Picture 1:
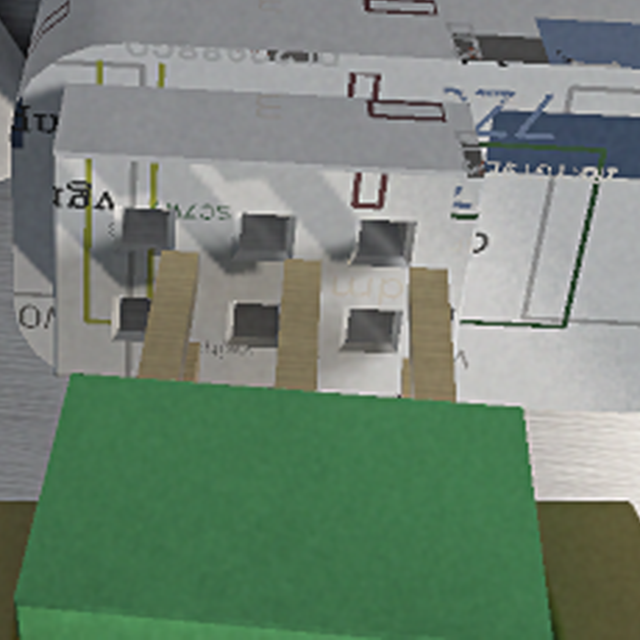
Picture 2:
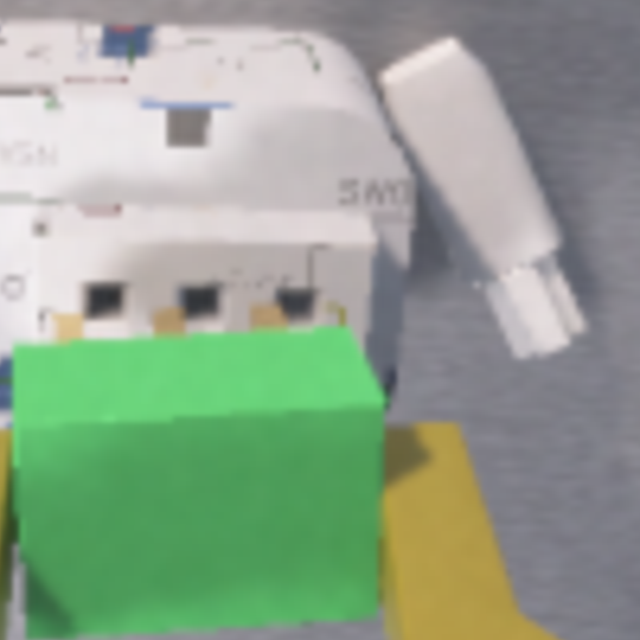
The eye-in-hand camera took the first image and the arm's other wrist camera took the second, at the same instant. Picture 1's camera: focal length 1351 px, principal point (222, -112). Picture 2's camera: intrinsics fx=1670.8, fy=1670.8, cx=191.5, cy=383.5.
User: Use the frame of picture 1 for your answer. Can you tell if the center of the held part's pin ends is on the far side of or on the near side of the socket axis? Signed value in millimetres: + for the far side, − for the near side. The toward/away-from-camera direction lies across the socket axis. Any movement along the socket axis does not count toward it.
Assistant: 0
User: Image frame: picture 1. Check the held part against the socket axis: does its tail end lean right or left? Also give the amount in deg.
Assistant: Left, 5°
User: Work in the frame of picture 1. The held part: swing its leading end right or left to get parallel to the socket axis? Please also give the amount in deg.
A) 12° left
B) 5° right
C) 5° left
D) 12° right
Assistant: C
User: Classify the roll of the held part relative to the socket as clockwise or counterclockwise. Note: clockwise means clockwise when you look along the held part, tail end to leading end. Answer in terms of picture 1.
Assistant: Counterclockwise
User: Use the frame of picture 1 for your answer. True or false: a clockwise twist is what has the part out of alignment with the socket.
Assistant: False
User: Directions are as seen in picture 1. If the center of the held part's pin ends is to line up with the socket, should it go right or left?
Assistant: Left
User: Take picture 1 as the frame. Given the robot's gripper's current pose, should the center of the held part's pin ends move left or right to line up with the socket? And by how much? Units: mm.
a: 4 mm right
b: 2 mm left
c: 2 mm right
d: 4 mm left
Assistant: d
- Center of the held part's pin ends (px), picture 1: (301, 319)
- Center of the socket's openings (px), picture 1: (259, 282)
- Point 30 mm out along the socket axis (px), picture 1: (264, 543)
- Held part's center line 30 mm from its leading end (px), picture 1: (284, 598)
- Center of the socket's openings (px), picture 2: (199, 352)
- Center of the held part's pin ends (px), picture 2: (167, 367)
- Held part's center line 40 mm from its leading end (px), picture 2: (201, 521)
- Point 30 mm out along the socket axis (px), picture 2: (204, 457)
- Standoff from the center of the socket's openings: 5 mm
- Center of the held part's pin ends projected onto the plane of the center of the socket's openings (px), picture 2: (167, 352)
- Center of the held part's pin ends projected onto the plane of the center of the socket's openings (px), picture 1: (299, 283)
